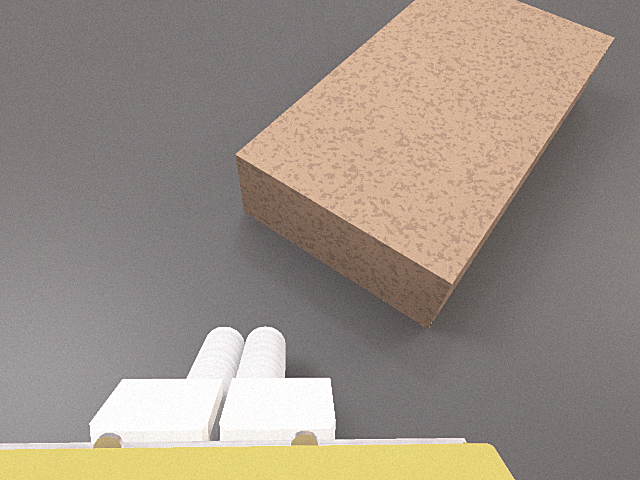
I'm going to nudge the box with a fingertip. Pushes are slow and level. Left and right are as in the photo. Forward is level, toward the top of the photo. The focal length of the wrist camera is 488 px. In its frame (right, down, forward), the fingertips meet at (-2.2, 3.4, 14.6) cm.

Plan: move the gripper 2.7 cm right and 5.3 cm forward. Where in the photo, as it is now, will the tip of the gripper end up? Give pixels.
(334, 212)

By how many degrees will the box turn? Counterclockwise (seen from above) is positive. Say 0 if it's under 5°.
0
